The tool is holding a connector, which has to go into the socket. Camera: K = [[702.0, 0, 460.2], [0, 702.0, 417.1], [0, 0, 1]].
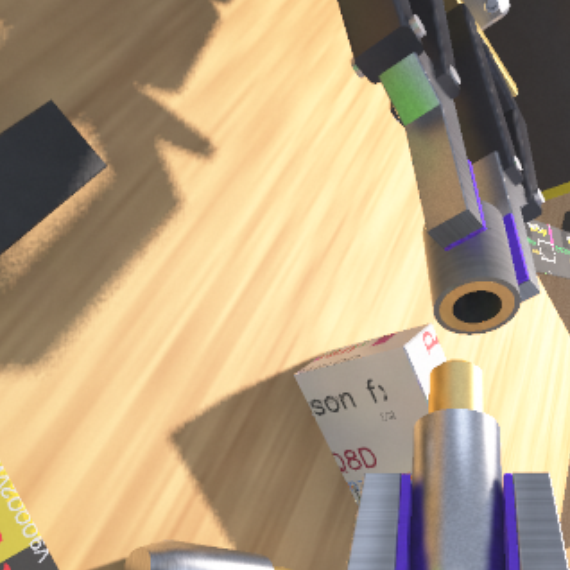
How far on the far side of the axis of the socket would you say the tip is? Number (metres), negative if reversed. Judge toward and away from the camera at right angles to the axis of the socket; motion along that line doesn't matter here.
-0.0064
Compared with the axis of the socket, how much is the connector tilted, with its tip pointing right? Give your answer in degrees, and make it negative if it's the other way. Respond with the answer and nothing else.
7
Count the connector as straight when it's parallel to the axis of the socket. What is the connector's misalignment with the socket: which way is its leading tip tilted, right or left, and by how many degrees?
Right, 7 degrees
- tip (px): (456, 370)
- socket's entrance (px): (477, 307)
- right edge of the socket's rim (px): (502, 303)
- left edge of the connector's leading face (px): (437, 371)
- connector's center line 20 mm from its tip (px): (456, 458)
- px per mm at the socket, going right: 4.5
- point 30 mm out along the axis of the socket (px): (497, 421)
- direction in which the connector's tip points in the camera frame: [-0.01, -0.86, 0.51]
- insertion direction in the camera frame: [-0.13, -0.85, 0.51]
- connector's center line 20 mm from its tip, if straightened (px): (469, 457)
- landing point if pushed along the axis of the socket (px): (444, 293)
